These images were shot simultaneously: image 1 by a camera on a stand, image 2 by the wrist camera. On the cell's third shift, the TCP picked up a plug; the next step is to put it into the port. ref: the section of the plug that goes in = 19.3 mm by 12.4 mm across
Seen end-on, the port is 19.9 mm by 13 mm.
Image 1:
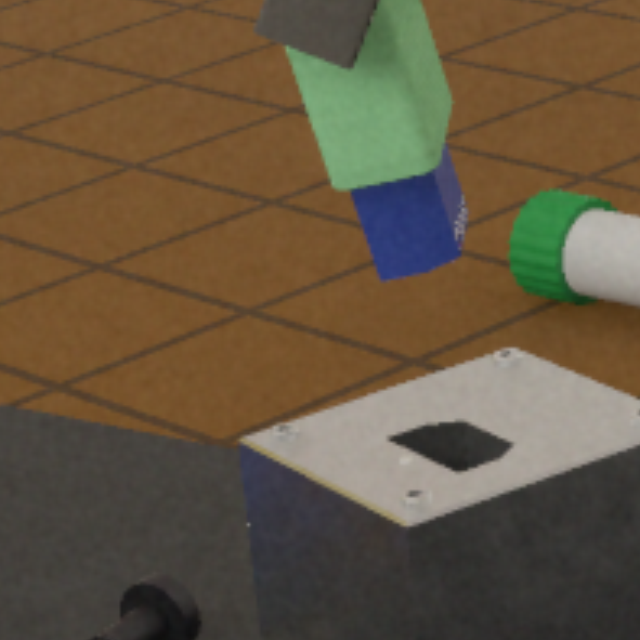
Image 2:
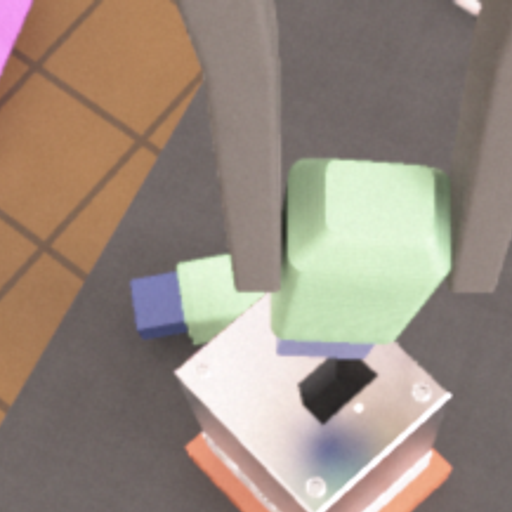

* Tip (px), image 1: [426, 243]
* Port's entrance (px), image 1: [455, 443]
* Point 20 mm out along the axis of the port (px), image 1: [444, 324]
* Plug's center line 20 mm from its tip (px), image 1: [389, 131]
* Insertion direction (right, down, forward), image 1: [0.12, 0.94, 0.33]
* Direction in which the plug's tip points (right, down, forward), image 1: [0.32, 0.84, 0.43]
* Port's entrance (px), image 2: [333, 383]
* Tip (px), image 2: [320, 329]
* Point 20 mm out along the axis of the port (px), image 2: [333, 347]
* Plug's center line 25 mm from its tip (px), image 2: [341, 284]
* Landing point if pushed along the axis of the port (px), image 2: [323, 391]
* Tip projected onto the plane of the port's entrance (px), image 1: [444, 437]
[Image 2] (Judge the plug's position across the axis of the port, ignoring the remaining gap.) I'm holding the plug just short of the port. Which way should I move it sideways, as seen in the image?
Right.
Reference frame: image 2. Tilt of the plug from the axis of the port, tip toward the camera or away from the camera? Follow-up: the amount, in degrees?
10° away
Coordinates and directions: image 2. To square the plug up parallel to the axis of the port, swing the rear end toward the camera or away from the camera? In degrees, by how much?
10° away
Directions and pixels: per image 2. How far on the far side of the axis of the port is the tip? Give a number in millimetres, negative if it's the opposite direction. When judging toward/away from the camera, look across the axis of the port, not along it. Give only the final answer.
-1.9
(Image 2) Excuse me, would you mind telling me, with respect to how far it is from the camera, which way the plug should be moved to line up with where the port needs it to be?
Farther from the camera
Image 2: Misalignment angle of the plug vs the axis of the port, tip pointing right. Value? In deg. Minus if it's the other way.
-10
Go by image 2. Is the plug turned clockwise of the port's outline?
Yes.
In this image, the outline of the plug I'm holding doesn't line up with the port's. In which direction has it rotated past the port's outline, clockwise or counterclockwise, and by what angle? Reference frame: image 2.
Clockwise, 43°.
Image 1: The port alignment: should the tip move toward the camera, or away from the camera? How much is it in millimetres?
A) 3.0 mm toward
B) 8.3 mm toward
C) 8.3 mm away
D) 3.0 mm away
A
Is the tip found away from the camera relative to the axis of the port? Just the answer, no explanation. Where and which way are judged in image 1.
Yes
